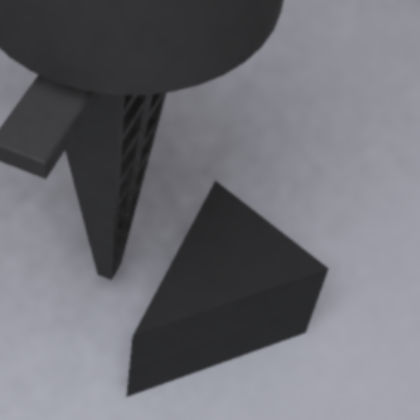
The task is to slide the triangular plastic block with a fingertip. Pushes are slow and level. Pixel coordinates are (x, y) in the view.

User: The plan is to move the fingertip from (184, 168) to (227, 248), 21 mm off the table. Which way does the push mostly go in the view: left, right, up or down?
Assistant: down

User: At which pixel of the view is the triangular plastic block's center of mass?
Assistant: (219, 292)

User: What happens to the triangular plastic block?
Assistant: It slides, and turns clockwise by about 25° (seen from above).
